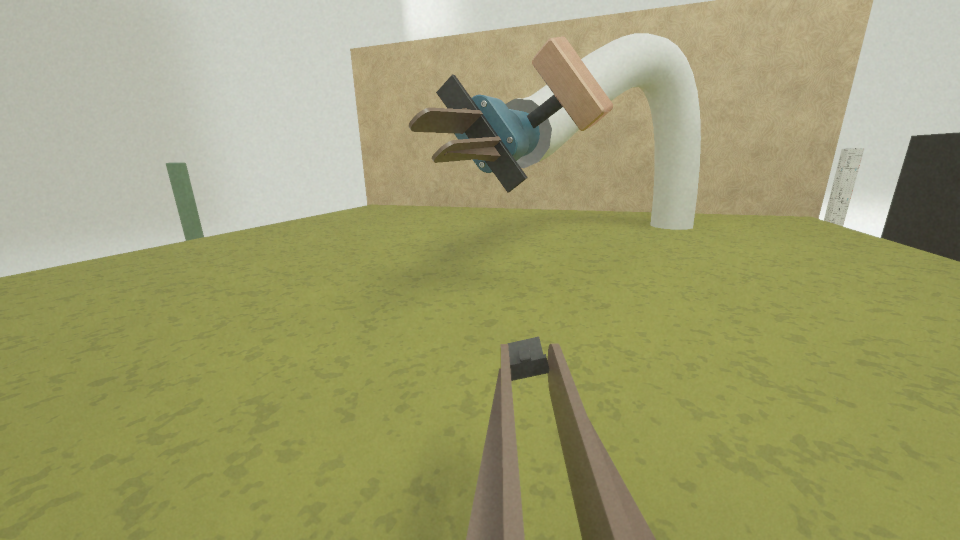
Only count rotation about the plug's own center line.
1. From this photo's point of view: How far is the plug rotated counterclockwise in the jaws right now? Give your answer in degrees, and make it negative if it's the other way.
14
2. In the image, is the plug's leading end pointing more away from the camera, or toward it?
Away
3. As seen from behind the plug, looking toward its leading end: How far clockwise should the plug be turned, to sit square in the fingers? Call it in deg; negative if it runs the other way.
14
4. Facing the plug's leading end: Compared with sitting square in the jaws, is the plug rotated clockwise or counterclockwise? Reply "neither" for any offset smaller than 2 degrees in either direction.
Clockwise
